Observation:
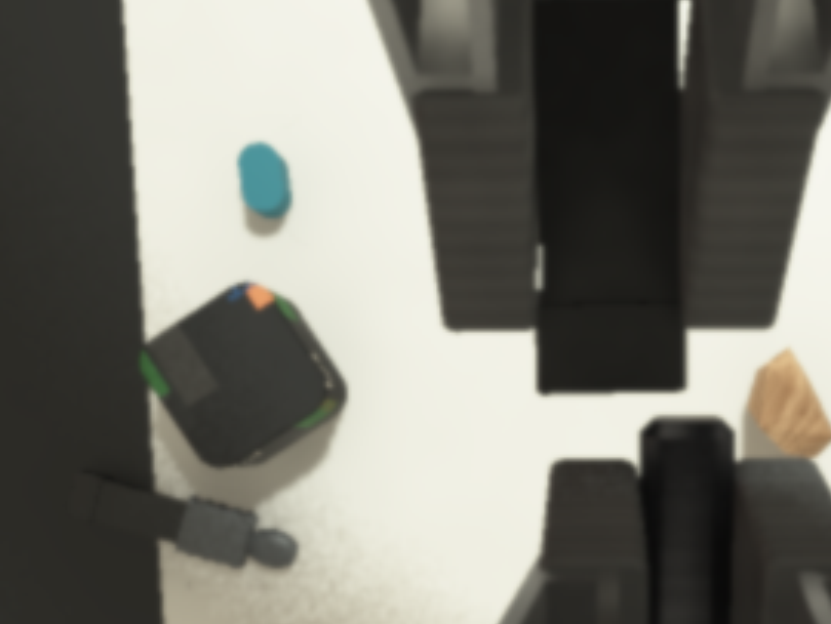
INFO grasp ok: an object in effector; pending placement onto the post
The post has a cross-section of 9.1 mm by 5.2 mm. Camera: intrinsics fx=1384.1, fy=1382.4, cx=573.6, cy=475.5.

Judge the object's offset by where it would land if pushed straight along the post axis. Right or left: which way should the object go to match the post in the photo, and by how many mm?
Right, 7.2 mm

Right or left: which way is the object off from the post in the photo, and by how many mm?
Left, 7.2 mm

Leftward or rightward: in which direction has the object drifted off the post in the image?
Leftward

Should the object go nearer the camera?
Yes

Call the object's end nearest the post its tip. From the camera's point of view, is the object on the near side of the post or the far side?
The far side.
